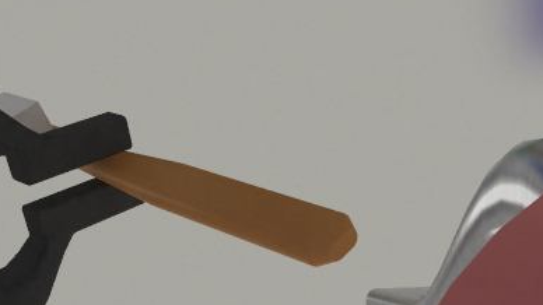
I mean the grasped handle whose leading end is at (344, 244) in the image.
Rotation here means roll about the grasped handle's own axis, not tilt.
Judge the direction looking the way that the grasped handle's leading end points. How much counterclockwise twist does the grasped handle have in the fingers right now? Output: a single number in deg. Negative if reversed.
-15

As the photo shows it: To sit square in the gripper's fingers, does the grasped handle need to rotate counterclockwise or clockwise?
Clockwise

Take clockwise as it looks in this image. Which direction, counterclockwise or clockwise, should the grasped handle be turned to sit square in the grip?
Clockwise
